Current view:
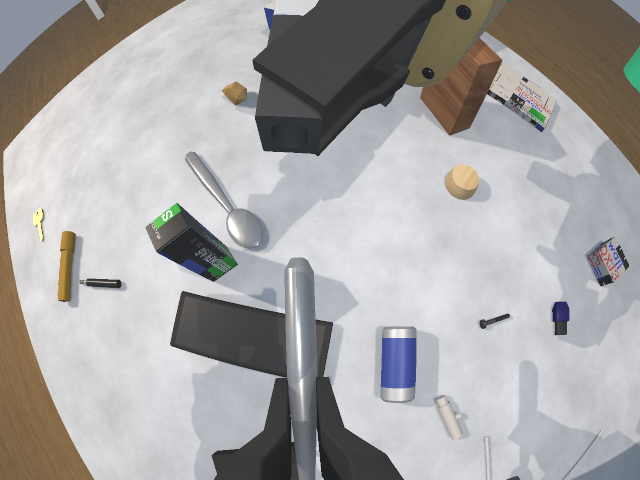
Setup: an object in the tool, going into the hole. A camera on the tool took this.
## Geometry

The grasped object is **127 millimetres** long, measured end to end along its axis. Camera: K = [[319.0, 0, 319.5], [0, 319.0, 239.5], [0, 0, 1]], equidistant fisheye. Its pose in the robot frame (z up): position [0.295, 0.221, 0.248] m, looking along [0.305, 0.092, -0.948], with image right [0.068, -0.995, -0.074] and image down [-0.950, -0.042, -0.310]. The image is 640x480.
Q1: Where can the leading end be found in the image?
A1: (299,259)

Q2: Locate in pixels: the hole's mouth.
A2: (289,136)

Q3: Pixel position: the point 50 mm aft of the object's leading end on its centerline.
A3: (303,405)

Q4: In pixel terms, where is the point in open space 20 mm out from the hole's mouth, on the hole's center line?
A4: (283,210)

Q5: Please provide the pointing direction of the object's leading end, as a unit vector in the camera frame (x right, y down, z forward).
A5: [-0.04, -0.96, 0.28]

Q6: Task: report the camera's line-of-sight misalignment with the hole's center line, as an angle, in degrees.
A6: 63 degrees

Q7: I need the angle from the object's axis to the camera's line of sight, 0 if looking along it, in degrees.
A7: 77 degrees

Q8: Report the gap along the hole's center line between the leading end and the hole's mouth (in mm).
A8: 29 mm

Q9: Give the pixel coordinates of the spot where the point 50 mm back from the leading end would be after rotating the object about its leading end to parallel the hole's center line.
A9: (292,399)

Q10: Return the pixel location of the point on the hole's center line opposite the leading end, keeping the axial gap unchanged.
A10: (280,246)

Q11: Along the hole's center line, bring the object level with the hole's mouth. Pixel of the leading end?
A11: (304,179)

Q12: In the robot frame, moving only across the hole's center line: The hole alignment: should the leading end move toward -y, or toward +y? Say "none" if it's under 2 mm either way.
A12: none

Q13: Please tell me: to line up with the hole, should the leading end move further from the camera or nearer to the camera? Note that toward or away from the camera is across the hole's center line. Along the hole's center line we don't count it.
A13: Nearer

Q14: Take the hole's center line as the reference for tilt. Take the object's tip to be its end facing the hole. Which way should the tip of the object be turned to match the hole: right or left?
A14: Right

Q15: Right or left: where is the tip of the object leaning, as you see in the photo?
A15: left

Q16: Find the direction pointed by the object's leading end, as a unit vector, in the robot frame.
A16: [0.99, 0.10, 0.03]

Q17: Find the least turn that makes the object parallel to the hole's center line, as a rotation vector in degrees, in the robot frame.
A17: [1, -7, -6]

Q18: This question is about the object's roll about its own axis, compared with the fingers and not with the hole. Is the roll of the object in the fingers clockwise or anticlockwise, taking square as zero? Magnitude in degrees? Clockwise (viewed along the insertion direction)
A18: Anticlockwise, 22 degrees

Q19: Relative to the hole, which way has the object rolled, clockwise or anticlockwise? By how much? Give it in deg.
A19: Anticlockwise, 22 degrees

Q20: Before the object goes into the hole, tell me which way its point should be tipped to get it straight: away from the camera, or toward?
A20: Toward

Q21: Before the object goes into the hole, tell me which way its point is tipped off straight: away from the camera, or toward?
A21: Away

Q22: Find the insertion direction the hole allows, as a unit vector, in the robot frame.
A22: [0.99, 0.01, 0.16]

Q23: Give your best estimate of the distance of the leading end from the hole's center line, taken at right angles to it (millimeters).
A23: 35 mm
